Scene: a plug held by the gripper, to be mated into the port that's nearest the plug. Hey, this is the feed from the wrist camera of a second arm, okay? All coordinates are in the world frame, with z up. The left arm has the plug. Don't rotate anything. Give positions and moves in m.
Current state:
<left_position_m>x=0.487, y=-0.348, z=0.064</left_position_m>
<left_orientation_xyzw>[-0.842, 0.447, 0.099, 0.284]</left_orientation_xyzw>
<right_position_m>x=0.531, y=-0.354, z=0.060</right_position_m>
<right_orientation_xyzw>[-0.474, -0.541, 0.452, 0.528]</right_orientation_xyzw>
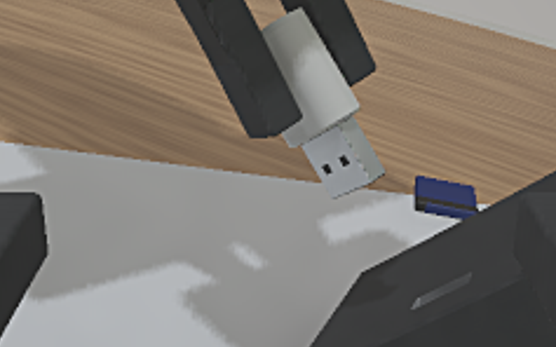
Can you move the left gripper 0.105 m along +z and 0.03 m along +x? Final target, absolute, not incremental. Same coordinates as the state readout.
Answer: x=0.517, y=-0.348, z=0.169
